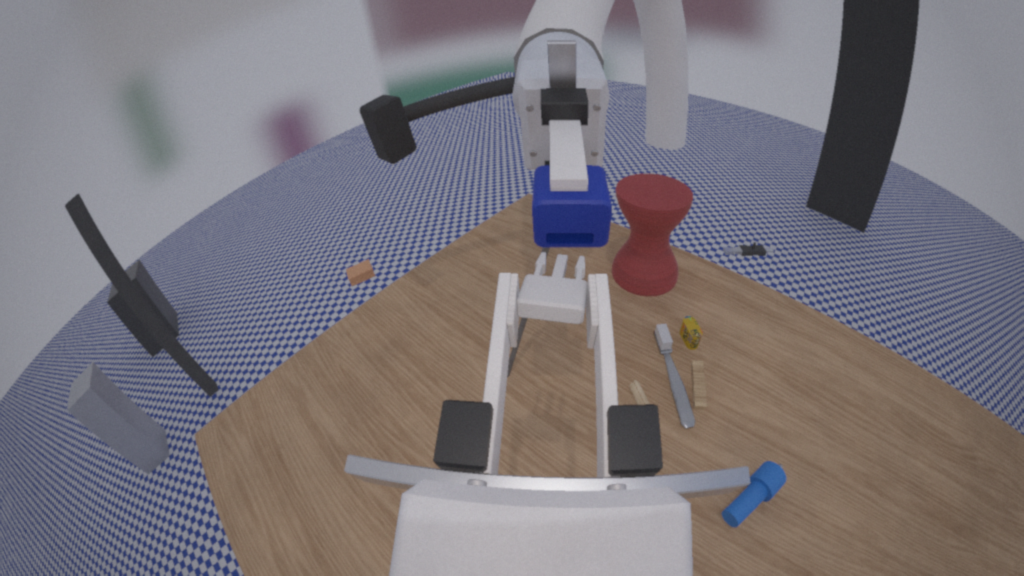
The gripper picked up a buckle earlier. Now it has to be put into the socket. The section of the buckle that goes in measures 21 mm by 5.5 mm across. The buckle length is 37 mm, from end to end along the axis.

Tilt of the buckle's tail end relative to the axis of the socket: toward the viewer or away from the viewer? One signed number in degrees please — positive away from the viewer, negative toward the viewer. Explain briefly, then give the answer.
Tip at (562, 259)
30 mm back along its center line: (552, 301)
If it were straight, that would be at (563, 315)
The difference has a component of 11.9 px toward the viewer
At about 1.59 px/mm, that's 11.9 / 1.59 = 7.5 mm
Its tail end leans asin(7.5 / 30) = 14° that way, so its tip points away from the viewer
Answer: -14
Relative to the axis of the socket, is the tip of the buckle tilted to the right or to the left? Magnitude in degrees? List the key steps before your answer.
Tip at (562, 259)
30 mm back along its center line: (552, 301)
If it were straight, that would be at (563, 315)
The difference has a component of 10.4 px to the left
At about 2.62 px/mm, that's 10.4 / 2.62 = 4.0 mm
Its tail end leans asin(4.0 / 30) = 8° that way, so its tip points to the right
Answer: Right, 8°
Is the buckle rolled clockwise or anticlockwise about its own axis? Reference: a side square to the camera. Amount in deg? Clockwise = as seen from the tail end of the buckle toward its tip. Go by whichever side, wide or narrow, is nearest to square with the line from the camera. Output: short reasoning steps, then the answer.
Across its tip, its midline runs from (541, 257) to (584, 261)
Square to the camera, that would run from (541, 254) to (583, 264)
So it's rolled about 10° anticlockwise
Answer: Anticlockwise, 10°
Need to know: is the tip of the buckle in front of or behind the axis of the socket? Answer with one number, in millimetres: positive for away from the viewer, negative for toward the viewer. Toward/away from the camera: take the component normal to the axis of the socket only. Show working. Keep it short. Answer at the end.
Tip at (562, 259), socket at (569, 238)
Gap along the axis ≈ 15.2 mm
Pushed straight in, it lands at (562, 236)
Its miss has a component of 2.2 px toward the viewer
Scale that way ≈ 1.58 px/mm
Offset = 2.2 / 1.58 = 1.4 mm
Answer: -1.4
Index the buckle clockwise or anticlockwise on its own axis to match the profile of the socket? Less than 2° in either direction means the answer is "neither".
neither
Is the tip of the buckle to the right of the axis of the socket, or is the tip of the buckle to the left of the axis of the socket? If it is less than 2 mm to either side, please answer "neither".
Left
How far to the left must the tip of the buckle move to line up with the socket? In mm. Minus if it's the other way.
-3.6
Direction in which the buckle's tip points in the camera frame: [0.24, -0.58, 0.78]
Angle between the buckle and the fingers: 17°
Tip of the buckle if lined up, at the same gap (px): (570, 261)
